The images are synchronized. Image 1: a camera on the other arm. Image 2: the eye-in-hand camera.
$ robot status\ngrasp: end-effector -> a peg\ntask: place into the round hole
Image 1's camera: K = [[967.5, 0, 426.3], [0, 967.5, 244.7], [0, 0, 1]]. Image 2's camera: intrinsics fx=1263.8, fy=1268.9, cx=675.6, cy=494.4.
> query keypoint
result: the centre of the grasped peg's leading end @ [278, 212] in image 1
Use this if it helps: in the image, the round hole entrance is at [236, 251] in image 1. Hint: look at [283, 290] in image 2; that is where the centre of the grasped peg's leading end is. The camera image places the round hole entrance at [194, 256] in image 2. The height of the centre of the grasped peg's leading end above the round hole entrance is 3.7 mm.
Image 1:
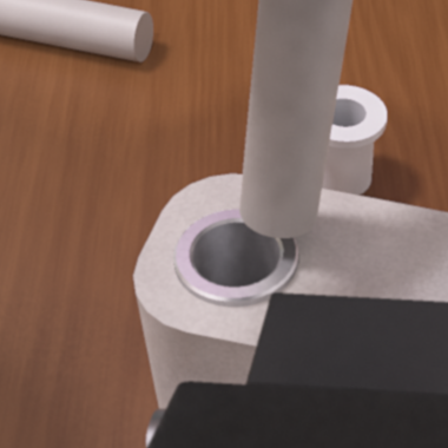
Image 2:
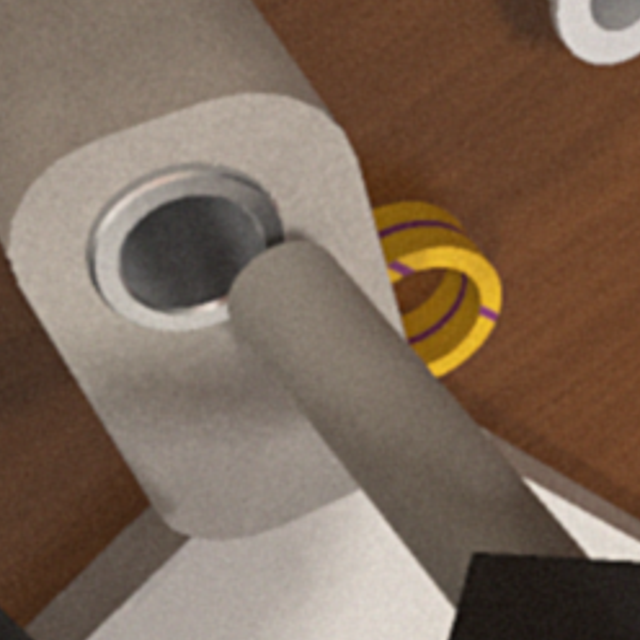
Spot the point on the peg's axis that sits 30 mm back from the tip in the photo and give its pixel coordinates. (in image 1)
[299, 51]

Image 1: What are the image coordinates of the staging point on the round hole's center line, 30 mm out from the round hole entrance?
[225, 106]

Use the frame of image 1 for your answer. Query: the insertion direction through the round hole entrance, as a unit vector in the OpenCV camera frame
[-0.10, 0.66, 0.74]

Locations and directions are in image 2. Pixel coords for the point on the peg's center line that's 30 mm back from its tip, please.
[441, 484]

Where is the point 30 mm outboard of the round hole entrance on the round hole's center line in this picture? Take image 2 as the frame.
[304, 459]

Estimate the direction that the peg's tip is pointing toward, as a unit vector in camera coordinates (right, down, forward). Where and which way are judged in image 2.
[-0.62, -0.68, 0.39]

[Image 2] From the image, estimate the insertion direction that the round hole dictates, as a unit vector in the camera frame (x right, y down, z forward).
[-0.52, -0.69, 0.50]

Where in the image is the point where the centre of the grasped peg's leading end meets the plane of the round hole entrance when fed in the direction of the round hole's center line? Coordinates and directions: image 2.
[270, 268]

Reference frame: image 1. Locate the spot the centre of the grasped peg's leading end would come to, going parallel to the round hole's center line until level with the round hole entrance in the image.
[279, 227]

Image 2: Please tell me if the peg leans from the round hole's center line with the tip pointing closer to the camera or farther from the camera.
closer

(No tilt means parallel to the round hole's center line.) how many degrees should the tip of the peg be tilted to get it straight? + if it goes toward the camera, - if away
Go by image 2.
-5.4°

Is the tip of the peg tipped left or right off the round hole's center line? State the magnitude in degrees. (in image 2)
left, 6.8 degrees

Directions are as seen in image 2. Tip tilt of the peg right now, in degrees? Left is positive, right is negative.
+6.8°

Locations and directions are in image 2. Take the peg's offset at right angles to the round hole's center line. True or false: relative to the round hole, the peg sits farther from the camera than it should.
True

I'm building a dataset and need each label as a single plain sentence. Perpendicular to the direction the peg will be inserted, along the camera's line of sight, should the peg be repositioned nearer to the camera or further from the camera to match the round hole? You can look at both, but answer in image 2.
It should be repositioned nearer to the camera.

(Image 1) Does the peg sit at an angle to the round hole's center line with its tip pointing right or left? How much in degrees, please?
left, 6.8 degrees

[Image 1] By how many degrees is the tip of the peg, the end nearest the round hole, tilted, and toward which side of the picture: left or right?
6.8° to the left
